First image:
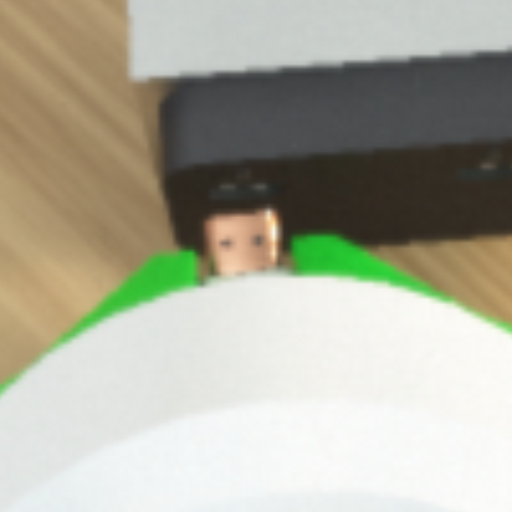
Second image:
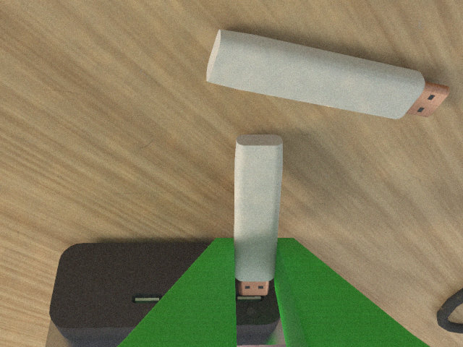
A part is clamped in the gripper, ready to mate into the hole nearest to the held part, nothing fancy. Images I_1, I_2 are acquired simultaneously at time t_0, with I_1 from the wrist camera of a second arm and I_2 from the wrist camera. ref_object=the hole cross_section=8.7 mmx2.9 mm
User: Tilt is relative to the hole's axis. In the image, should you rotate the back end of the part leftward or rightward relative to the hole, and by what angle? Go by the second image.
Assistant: Rightward, 8°

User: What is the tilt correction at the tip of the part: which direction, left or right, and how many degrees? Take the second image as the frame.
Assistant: Left, 8°

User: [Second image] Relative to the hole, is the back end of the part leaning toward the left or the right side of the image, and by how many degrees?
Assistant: Toward the left side, 8 degrees

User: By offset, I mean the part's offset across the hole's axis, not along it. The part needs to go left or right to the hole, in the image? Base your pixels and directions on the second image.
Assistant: Left

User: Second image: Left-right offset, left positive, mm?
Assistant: -1 mm

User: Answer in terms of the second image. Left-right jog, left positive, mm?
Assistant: 1 mm

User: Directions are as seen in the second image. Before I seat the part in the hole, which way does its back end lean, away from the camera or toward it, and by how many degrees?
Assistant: Away from the camera, by 19 degrees.
